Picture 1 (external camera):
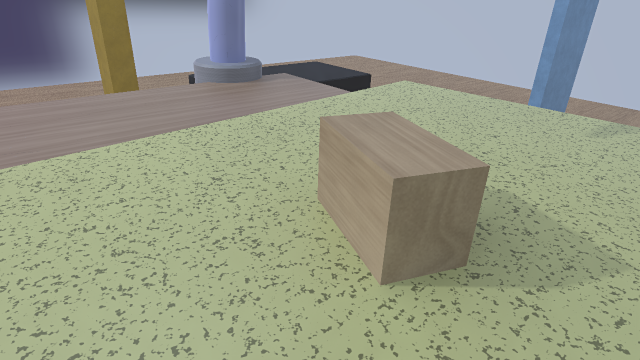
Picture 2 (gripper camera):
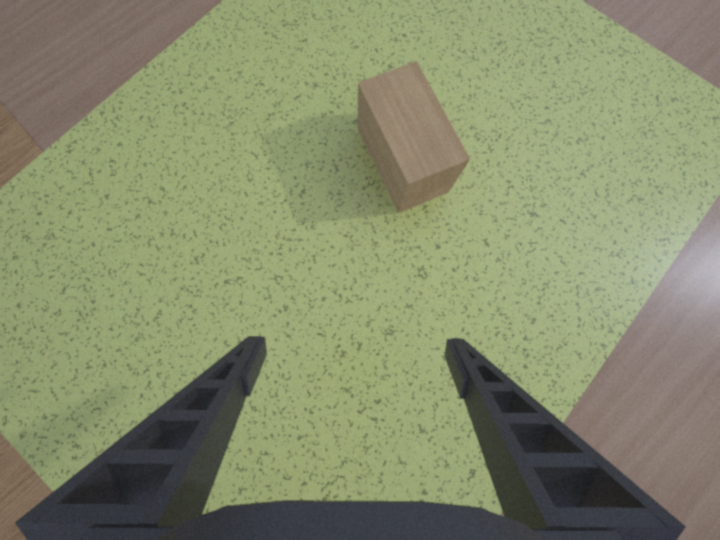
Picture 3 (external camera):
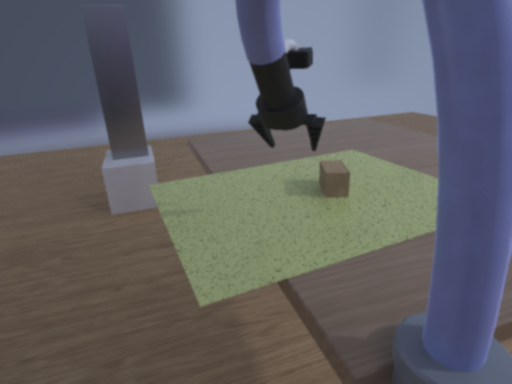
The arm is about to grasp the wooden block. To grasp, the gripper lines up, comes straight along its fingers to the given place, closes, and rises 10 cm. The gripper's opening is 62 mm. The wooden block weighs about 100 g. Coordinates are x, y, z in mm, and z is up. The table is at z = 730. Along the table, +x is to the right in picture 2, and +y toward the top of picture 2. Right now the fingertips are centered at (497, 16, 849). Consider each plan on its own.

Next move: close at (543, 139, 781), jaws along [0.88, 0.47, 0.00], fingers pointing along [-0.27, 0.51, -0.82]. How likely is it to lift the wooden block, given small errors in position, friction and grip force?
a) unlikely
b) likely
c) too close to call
a

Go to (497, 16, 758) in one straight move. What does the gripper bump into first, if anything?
Nothing

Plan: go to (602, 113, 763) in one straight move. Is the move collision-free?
Yes.

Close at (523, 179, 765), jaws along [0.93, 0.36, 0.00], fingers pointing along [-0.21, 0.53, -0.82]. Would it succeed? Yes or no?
Yes

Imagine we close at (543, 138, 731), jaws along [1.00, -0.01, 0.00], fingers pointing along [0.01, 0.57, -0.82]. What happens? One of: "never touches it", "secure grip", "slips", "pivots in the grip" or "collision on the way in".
collision on the way in

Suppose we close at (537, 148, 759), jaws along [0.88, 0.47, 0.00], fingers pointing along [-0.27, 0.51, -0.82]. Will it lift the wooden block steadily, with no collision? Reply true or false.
true

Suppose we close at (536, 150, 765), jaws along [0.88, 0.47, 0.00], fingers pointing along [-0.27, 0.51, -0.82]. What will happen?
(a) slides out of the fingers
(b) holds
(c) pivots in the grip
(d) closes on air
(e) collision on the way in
b

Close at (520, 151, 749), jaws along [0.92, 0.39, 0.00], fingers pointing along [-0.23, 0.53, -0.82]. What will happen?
A finger hits the wooden block on the way in.

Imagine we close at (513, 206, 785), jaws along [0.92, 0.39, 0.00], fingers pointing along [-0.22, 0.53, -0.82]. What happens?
The fingers miss it, and close on air.

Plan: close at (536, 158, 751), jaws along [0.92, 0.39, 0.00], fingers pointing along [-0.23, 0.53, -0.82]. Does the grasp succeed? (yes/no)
yes
